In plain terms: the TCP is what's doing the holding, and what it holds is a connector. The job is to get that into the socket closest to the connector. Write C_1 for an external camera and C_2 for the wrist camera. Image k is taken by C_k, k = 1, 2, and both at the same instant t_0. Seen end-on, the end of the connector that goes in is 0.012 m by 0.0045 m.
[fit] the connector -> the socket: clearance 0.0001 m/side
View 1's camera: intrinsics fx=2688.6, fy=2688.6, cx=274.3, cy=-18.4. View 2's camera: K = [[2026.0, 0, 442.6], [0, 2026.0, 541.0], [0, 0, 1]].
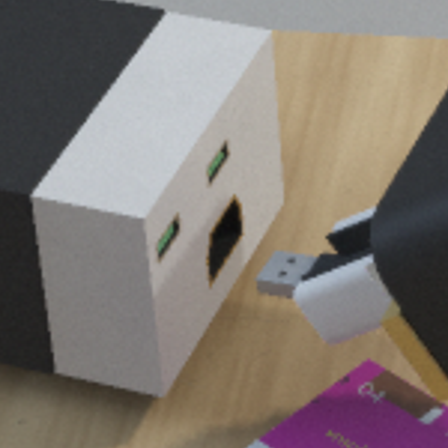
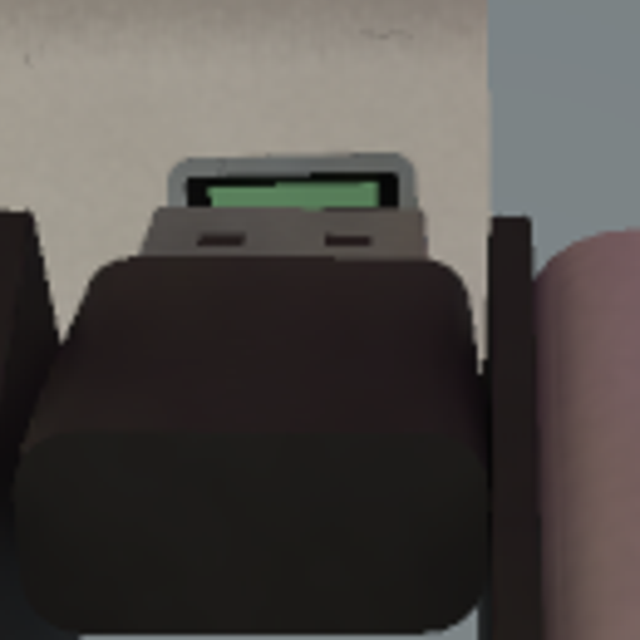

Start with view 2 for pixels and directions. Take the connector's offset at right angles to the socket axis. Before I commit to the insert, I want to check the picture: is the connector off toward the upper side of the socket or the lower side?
It's off toward the upper side in the picture.
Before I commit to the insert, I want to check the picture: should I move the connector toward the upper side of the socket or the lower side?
Move it toward the lower side in the picture.
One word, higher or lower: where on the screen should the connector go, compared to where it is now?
lower
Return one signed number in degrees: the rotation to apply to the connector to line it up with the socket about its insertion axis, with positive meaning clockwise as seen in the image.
-2.3
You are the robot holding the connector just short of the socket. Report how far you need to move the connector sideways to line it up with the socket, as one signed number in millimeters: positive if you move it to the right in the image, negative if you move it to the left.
-1.8 mm
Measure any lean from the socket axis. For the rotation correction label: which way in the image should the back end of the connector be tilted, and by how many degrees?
Left, 1.8°
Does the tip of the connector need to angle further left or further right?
Further right
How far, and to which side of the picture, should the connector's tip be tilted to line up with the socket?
1.8° to the right
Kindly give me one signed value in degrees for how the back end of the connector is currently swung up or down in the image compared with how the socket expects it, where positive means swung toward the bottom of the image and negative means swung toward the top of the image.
+5.0°
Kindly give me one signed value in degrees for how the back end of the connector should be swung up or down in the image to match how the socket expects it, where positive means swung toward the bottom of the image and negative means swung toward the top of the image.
-5.0°
